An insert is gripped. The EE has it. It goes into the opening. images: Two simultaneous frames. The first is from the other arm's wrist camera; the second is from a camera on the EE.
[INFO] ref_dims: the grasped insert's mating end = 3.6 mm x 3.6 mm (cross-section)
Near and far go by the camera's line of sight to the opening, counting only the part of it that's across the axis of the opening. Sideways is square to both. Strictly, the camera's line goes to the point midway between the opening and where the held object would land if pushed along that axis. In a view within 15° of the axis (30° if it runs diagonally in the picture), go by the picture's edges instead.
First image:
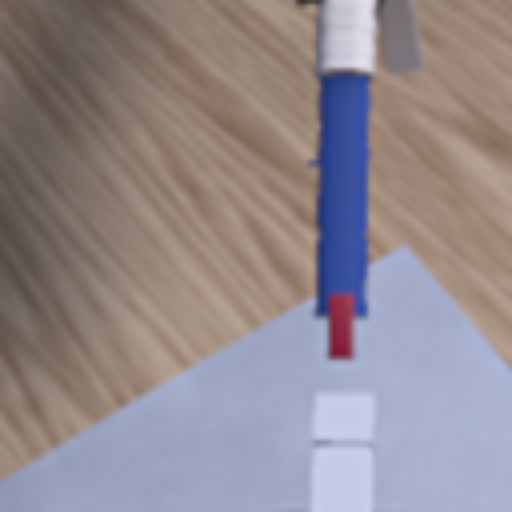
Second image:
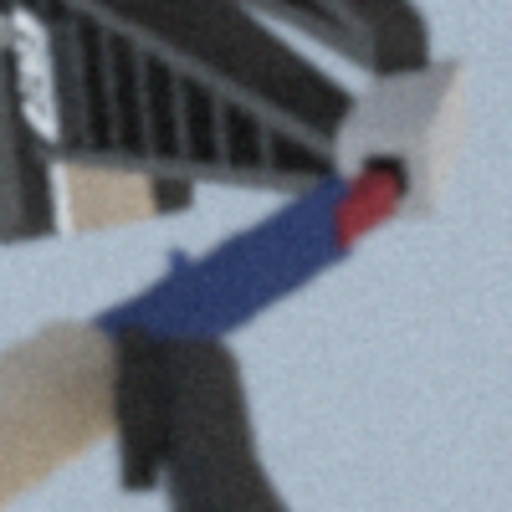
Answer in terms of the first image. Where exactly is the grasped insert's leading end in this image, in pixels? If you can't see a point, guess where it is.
(340, 359)
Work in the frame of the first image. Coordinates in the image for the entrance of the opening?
(345, 404)
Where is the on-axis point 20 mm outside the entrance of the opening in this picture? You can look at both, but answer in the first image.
(349, 273)
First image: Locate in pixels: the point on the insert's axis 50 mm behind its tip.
(345, 14)
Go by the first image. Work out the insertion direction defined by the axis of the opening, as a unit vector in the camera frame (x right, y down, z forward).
[0.00, 0.93, -0.36]
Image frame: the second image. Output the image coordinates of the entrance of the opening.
(384, 176)
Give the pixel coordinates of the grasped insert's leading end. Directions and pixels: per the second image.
(377, 193)
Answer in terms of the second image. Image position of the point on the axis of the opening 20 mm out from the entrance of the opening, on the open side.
(341, 261)
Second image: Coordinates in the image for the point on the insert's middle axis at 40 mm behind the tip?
(81, 378)
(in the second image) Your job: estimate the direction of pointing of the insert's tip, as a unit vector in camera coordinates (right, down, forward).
[0.59, -0.33, 0.74]
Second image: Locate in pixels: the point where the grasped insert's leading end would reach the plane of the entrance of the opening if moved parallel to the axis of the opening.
(391, 166)
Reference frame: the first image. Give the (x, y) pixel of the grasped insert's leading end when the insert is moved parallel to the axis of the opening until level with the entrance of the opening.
(339, 406)
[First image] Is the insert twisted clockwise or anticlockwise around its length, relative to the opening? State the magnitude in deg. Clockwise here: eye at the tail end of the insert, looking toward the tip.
Hard to tell from this view: somewhere between 11 deg clockwise and 18 deg anticlockwise. I'd look again from closer, or from another side.
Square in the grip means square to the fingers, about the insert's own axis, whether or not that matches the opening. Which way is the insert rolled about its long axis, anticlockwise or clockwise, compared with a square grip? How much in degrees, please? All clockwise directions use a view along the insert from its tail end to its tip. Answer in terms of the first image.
Can't tell exactly from this view: probably between 5 deg anticlockwise and 34 deg anticlockwise. A closer look or another angle would help.
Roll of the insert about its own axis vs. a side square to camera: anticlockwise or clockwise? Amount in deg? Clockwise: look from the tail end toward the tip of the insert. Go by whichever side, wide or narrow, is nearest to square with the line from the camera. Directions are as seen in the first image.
Unclear from this view: somewhere between 18 deg clockwise and 51 deg anticlockwise. A closer look or another angle would help.
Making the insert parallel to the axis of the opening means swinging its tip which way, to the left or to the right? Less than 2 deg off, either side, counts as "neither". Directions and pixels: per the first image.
neither
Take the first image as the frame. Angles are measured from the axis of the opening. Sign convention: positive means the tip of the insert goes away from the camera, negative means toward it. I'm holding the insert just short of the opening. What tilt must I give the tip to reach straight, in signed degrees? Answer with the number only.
-20
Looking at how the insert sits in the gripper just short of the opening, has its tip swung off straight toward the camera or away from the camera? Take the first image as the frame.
Its tip has swung 20° away from the camera.
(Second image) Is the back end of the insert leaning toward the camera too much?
No
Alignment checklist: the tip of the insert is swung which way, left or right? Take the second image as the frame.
right
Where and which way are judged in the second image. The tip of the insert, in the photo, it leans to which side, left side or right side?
right
